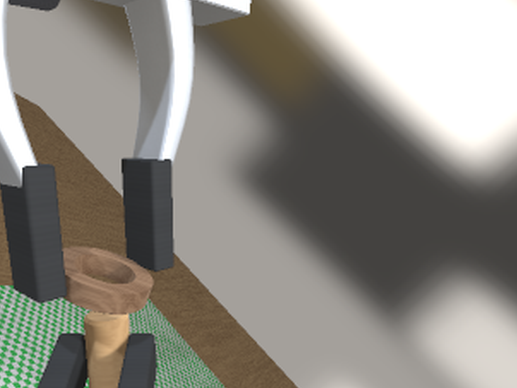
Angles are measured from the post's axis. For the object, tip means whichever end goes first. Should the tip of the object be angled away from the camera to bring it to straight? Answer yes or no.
no
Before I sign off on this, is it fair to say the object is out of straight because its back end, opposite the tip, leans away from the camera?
No
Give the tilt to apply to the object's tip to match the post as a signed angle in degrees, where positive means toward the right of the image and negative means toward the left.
+18°
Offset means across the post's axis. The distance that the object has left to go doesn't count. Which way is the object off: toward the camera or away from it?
Toward the camera, 4.5 mm.
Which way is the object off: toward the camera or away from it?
Toward the camera, 4.5 mm.
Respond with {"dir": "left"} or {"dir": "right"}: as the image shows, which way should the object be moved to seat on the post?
{"dir": "right"}
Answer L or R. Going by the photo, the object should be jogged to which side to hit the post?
R
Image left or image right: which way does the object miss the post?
Image left
